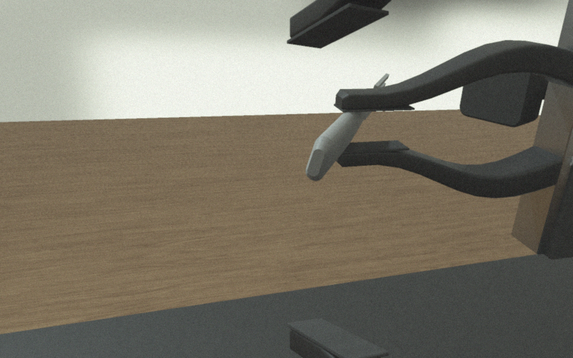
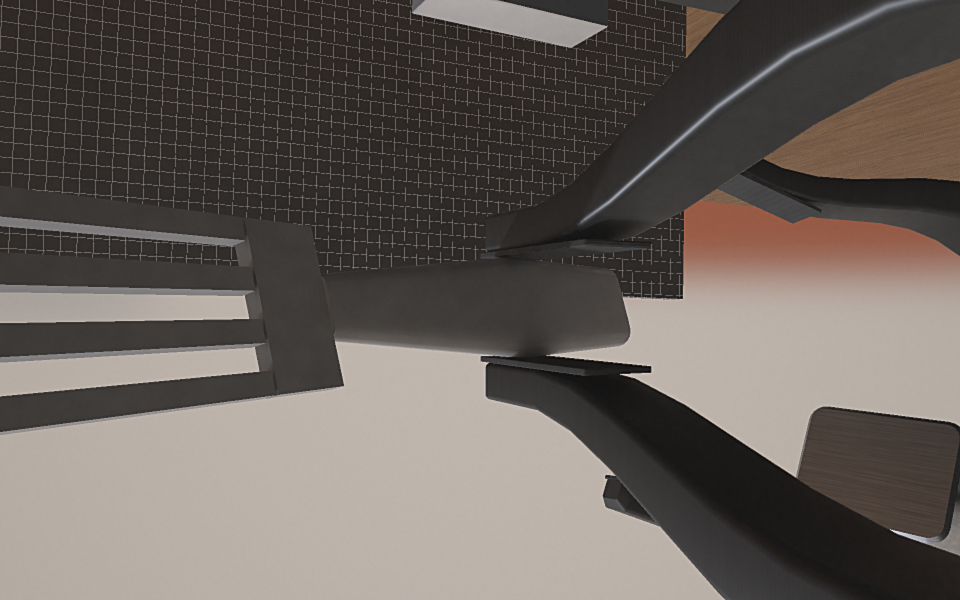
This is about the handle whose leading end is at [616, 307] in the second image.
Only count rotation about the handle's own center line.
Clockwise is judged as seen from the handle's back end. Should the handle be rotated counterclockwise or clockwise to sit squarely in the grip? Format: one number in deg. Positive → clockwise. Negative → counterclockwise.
15
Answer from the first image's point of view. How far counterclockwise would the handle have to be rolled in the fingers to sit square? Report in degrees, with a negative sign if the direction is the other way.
15
